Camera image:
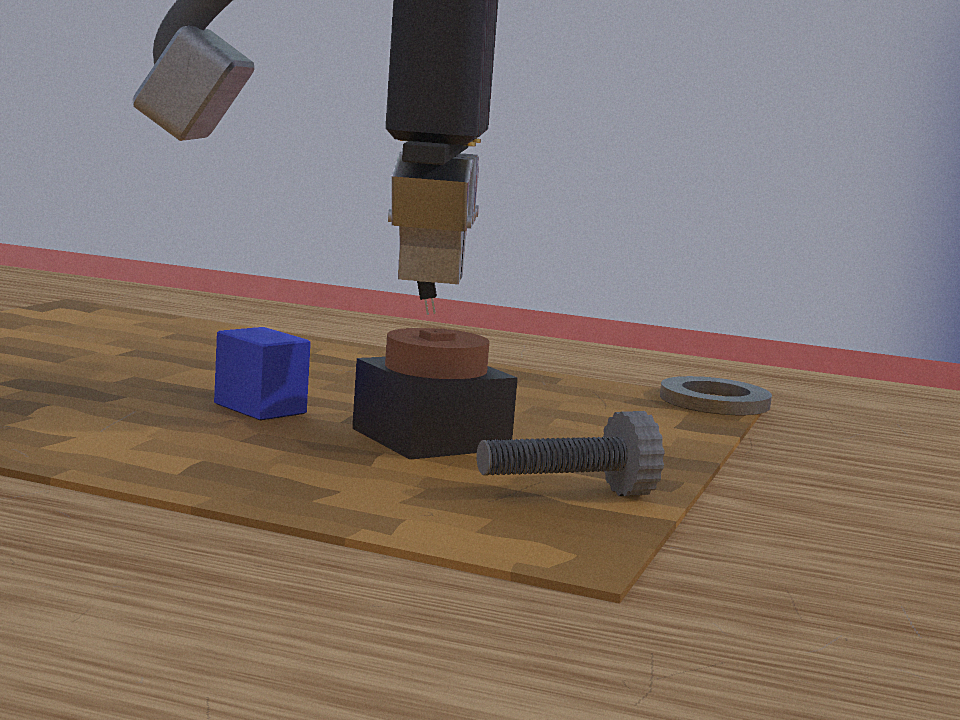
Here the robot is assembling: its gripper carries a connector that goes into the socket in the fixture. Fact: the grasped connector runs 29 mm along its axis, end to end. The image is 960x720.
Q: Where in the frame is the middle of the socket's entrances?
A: [437, 330]

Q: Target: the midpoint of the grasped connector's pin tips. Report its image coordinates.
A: [431, 314]

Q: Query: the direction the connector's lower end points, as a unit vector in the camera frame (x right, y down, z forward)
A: [0.16, 0.98, 0.15]

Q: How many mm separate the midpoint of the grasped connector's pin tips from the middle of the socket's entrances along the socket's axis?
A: 6.4 mm

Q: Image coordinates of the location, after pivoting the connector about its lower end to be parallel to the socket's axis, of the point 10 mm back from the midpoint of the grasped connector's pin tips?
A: [433, 287]

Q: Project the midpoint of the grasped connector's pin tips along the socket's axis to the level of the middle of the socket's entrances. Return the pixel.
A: [430, 331]

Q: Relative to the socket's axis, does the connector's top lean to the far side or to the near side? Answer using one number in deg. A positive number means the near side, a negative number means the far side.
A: -3

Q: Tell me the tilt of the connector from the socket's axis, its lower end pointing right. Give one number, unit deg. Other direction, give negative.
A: +13

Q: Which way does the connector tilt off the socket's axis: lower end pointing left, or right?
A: right

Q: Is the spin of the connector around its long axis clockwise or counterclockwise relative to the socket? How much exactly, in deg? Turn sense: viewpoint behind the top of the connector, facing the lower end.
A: Can't tell exactly from this view: probably between 71° clockwise and 19° clockwise. A closer look or another angle would help.

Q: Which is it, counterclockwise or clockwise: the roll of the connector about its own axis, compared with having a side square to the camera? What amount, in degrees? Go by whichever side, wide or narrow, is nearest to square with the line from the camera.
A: Can't tell exactly from this view: somewhere between 40° clockwise and 12° counterclockwise. I'd look again from closer, or from another side.
